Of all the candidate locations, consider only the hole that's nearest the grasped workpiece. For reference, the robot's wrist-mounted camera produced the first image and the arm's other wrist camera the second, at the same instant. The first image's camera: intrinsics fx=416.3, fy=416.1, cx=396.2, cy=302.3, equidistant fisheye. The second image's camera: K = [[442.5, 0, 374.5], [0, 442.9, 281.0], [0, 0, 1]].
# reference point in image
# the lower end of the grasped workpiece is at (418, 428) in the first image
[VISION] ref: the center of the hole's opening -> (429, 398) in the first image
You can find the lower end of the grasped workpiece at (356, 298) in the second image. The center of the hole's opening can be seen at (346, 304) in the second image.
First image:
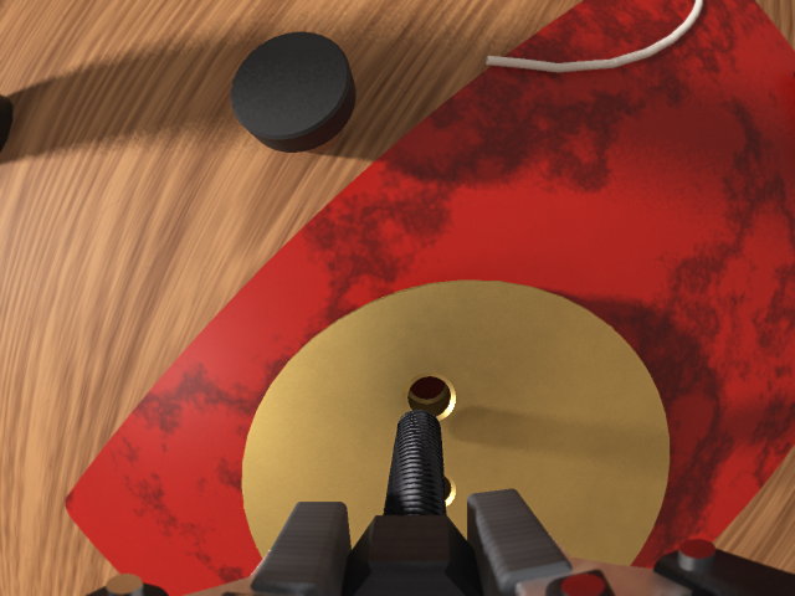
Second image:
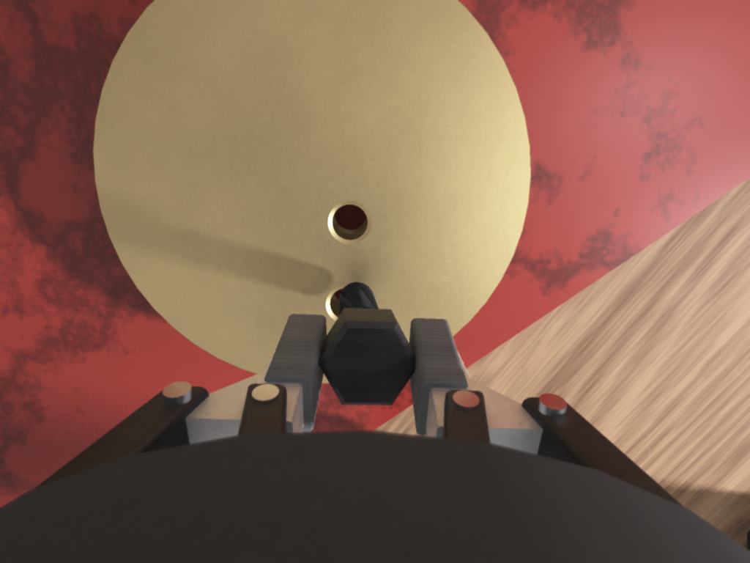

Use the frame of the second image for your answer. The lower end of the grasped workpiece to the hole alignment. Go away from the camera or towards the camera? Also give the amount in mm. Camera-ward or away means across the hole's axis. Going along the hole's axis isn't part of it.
5.8 mm away
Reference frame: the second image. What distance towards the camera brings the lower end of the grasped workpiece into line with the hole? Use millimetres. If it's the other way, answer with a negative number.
-5.8
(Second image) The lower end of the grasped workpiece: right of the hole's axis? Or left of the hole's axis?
Right
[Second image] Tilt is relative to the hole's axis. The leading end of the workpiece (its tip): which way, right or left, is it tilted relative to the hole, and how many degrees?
Left, 2°
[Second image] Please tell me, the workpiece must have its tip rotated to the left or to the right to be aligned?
To the right.
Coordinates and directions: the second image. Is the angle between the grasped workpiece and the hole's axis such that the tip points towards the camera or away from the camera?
Away
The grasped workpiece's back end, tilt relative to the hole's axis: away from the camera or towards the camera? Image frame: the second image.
Towards
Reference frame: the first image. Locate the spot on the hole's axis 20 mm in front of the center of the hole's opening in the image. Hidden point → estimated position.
(433, 420)
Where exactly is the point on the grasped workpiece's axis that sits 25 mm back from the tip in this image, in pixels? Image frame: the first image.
(416, 479)
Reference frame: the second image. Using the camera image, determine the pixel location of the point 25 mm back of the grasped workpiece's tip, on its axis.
(360, 318)
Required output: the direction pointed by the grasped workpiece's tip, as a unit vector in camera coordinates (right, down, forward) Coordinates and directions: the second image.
[-0.09, -0.19, 0.98]
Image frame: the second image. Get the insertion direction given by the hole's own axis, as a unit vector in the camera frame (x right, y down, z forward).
[-0.04, -0.29, 0.95]
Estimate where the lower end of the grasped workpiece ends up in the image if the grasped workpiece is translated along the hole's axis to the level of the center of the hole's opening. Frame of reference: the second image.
(356, 289)
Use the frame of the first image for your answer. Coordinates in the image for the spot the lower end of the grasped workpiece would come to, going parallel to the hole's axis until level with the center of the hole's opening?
(418, 417)
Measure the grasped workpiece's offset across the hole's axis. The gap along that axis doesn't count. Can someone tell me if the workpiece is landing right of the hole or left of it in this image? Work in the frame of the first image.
It's landing left of it.
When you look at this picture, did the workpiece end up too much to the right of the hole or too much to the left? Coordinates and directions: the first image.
left
